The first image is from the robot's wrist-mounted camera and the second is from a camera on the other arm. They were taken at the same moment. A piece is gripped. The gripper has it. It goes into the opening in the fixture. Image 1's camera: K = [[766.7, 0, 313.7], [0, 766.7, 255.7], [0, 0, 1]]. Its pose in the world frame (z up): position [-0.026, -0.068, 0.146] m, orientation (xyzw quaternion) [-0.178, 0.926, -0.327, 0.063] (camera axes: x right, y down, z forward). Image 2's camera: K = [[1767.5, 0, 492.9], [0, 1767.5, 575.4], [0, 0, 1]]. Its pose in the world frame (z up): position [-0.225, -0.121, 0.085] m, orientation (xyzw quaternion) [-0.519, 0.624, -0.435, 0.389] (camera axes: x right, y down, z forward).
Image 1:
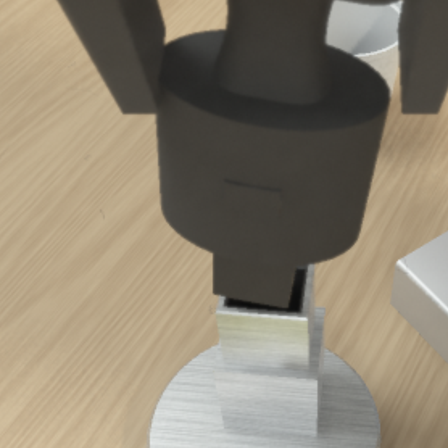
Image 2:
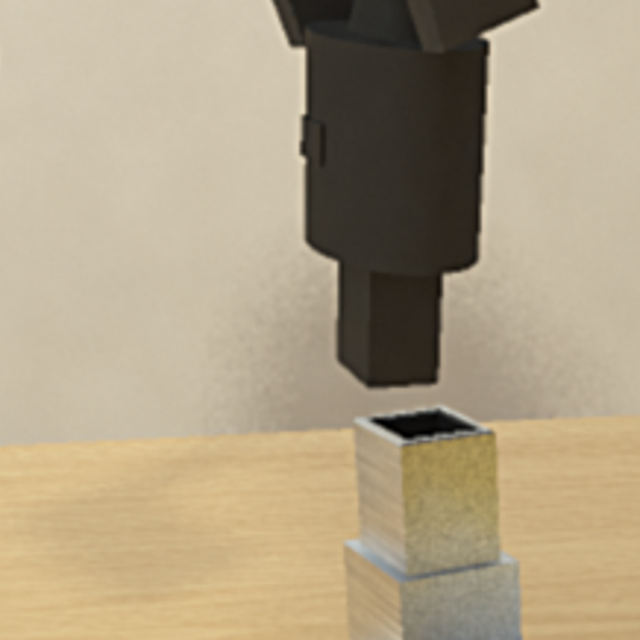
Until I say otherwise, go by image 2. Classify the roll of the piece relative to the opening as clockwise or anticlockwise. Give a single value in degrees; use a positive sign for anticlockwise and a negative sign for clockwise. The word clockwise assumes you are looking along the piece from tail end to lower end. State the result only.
-3

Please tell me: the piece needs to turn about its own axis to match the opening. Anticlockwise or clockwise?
Anticlockwise

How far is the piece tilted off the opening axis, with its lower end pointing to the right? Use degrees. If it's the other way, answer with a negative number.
-5

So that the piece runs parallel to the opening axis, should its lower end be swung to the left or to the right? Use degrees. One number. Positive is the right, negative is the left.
5

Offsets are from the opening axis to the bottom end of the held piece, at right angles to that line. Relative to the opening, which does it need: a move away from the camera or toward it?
away

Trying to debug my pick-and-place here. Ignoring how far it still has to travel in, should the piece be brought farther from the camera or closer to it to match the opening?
Farther

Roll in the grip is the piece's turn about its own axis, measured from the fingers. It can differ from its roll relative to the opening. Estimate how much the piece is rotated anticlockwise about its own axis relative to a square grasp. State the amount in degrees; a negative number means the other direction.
-8

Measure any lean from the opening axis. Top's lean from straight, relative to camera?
5° toward the camera.

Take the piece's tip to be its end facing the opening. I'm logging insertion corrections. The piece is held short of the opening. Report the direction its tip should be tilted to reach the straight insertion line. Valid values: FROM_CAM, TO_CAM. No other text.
TO_CAM
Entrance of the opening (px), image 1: (266, 285)
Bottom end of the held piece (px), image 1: (255, 280)
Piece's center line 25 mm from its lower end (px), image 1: (263, 182)
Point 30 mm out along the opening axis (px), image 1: (257, 176)
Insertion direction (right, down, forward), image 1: [0.00, 0.63, 0.78]
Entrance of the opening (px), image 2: (423, 424)
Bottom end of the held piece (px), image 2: (386, 373)
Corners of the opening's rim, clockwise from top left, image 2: (370, 419), (437, 409), (477, 429), (407, 439)
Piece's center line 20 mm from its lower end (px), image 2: (390, 229)
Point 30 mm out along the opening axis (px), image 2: (413, 207)
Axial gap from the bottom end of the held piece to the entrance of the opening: 7.6 mm
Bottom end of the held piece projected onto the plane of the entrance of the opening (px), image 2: (389, 427)
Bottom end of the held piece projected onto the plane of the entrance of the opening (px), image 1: (257, 304)
